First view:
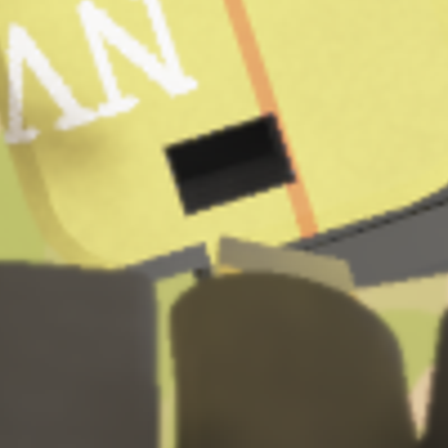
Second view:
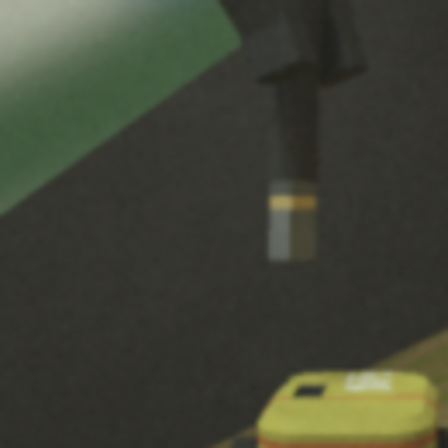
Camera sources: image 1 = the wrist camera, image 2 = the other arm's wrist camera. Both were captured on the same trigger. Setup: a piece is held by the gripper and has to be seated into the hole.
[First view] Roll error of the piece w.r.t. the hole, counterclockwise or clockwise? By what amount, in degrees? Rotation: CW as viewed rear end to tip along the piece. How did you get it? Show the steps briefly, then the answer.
Across its tip, its midline runs from (212, 269) to (339, 296)
Matched to the hole, that would run from (214, 300) to (337, 264)
So it's rolled about 29° clockwise
=> clockwise, 29 degrees
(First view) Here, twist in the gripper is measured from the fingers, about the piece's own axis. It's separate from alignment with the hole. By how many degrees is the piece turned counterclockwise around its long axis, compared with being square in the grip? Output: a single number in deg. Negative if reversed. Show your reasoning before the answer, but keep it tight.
Across its tip, its midline runs from (212, 269) to (339, 296)
Square in the fingers, that would run from (211, 275) to (340, 289)
So it's rolled about 6° clockwise
=> -6
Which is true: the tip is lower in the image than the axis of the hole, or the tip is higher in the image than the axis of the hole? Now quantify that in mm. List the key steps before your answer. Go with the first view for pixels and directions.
Tip at (275, 282), hole at (229, 164)
Gap along the axis ≈ 22.3 mm
Pushed straight in, it lands at (243, 214)
Its miss has a component of 50.3 px down in the image
Scale that way ≈ 14.29 px/mm
Offset = 50.3 / 14.29 = 3.5 mm
=> lower, 3.5 mm
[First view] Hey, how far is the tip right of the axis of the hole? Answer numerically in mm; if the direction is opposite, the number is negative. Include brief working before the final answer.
Tip at (275, 282), hole at (229, 164)
Gap along the axis ≈ 22.3 mm
Pushed straight in, it lands at (243, 214)
Its miss has a component of 13.8 px right
Scale that way ≈ 14.36 px/mm
Offset = 13.8 / 14.36 = 1.0 mm
=> 1.0
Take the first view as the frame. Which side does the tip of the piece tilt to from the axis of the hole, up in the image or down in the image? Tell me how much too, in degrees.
up, 1 degree
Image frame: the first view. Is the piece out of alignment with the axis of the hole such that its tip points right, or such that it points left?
right
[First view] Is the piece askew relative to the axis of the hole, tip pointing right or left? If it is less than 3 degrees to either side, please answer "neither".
right
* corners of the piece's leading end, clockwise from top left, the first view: (219, 232), (346, 259), (332, 332), (206, 305)
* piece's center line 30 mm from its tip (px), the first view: (298, 436)
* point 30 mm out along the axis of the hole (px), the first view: (271, 248)
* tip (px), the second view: (291, 259)
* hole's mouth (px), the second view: (309, 390)
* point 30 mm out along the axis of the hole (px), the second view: (312, 215)
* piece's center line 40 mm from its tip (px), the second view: (298, 37)
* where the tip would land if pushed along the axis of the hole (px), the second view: (289, 390)
